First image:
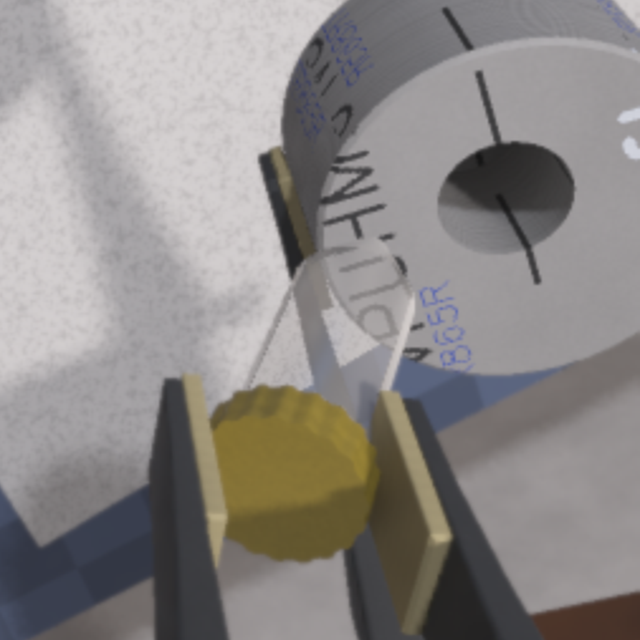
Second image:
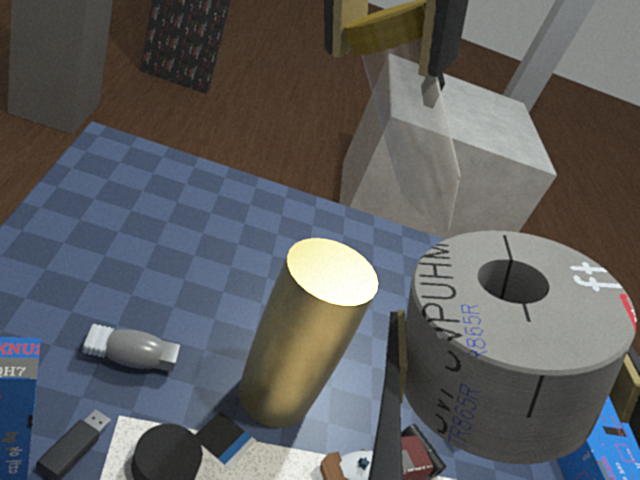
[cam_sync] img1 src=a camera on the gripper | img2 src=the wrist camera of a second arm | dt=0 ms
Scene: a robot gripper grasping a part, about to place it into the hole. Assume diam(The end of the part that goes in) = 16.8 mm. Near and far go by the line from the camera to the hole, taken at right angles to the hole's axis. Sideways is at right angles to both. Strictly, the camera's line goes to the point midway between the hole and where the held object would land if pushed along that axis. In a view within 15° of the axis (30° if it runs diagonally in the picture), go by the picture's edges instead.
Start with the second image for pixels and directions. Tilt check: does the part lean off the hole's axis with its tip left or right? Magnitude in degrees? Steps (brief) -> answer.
Tip at (442, 230)
50 mm back along its center line: (397, 56)
If it were straight, that would be at (470, 56)
The difference has a component of 74.7 px left
At about 4.12 px/mm, that's 74.7 / 4.12 = 18.1 mm
Its back end leans asin(18.1 / 50) = 21° that way, so its tip points right
Final answer: Right, 21°
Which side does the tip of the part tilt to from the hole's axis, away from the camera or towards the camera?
Towards
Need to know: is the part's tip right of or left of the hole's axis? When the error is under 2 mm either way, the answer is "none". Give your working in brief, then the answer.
Tip at (442, 230), hole at (513, 280)
Gap along the axis ≈ 11.6 mm
Pushed straight in, it lands at (436, 262)
Its miss has a component of 78.3 px left
Scale that way ≈ 3.57 px/mm
Offset = 78.3 / 3.57 = 21.9 mm
Final answer: Left
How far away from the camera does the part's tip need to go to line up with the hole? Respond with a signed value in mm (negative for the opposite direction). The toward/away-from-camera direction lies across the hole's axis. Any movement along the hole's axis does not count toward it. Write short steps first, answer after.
The second image: tip at (442, 230), hole at (513, 280)
The first image: tip at (371, 248), hole at (505, 199)
Let g be the gap along the axis, d the offset away from the second image's camera, and s the offset to the right in the second image
s ≈ -21.9 mm
In the second image it looks 8.8 mm out along the axis: 0.8 g + 0.6 d + 0.04 s = 8.8
In the first image it looks -1.7 mm out along the axis: 0.56 g - 0.75 d + 0.35 s = -1.7
Solving: g = 11.6 mm, d = 0.7 mm
Final answer: -0.7
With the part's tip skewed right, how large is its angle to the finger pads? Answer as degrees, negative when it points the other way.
22
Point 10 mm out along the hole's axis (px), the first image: (524, 233)
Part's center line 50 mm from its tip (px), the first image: (296, 439)
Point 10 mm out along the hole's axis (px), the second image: (520, 252)
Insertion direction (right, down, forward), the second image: [-0.02, 0.81, 0.58]
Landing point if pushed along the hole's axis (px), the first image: (356, 209)
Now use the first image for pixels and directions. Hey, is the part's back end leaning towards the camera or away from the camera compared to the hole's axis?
Towards
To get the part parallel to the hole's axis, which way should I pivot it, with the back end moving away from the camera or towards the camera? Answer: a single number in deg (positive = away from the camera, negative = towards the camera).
12
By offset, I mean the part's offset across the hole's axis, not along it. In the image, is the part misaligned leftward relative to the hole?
Yes
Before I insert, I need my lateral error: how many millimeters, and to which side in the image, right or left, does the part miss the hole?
20.2 mm, left
